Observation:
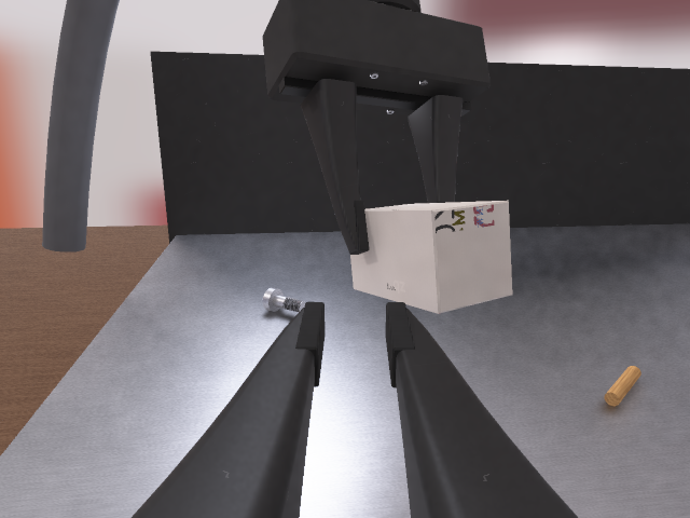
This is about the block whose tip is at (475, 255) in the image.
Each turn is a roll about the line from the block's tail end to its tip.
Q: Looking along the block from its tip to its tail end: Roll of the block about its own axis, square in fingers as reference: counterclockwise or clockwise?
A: Counterclockwise
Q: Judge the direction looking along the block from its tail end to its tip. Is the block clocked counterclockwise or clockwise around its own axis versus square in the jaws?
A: Clockwise
